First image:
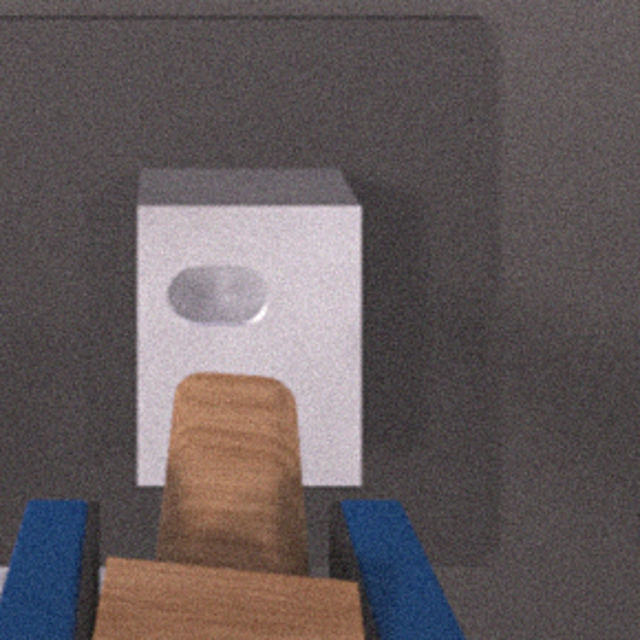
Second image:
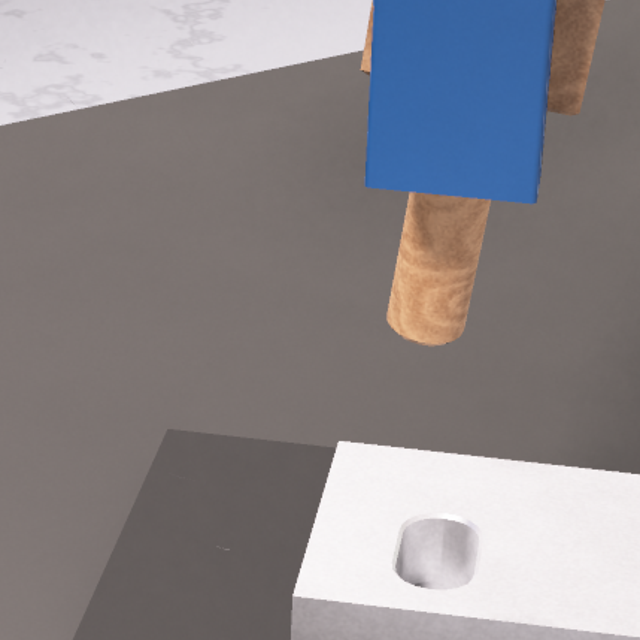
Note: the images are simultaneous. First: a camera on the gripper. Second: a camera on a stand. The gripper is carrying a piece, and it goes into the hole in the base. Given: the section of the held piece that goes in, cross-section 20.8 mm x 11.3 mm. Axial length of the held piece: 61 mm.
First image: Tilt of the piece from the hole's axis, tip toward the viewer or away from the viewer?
toward
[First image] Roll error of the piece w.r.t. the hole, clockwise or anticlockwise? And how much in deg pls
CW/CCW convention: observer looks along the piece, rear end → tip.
0 deg
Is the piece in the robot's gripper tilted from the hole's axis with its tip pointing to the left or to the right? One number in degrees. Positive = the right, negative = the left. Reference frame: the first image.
7
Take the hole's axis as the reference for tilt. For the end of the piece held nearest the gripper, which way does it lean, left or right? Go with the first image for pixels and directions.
left
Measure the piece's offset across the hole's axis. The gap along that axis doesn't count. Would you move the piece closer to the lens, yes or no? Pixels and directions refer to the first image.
No
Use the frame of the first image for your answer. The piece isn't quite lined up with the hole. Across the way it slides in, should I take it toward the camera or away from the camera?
away
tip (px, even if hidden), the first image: (235, 398)
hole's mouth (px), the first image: (218, 296)
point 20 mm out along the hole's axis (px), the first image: (226, 352)
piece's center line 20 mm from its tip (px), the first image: (233, 504)
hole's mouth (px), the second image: (438, 550)
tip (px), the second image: (428, 311)
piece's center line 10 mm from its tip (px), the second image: (439, 253)
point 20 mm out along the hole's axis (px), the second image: (447, 434)
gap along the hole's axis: 39.7 mm
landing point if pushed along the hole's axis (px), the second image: (410, 547)
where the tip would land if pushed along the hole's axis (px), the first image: (217, 277)
